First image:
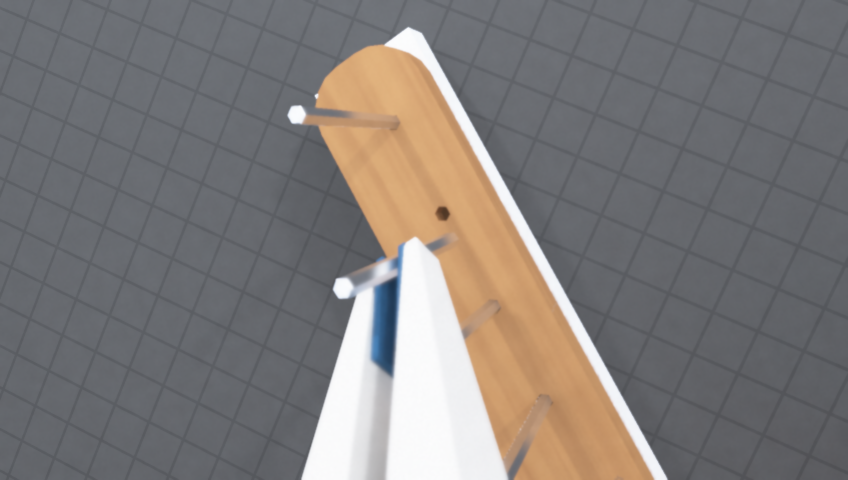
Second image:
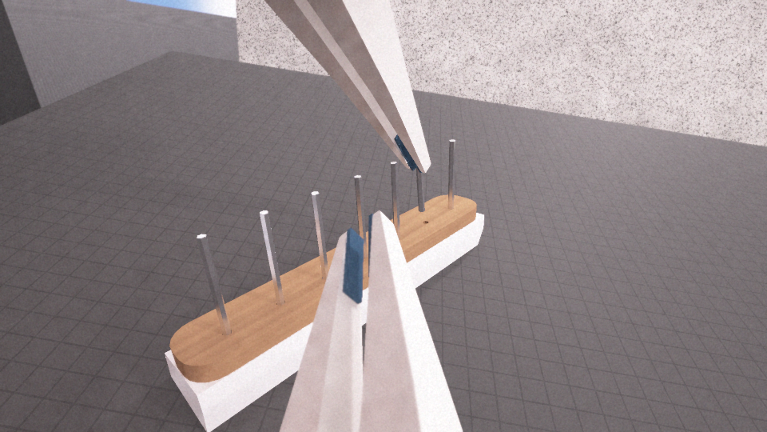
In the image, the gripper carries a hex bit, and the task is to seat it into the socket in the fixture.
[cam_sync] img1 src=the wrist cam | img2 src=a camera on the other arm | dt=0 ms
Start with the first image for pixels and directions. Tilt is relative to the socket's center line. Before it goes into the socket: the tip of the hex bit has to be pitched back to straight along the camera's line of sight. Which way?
Away from the lens
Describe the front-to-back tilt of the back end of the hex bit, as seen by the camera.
Leaning away from the camera
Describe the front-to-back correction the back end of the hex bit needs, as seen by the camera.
Leaning toward the camera
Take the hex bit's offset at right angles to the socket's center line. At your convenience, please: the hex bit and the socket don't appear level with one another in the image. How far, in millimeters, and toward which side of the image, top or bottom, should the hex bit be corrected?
Toward the top, 5.6 mm
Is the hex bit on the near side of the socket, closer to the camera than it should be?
Yes
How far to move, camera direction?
3.5 mm away from the camera.
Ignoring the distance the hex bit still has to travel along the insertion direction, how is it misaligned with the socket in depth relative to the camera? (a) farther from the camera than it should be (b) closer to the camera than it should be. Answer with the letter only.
b
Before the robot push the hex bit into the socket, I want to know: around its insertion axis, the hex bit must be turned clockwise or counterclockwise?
Clockwise
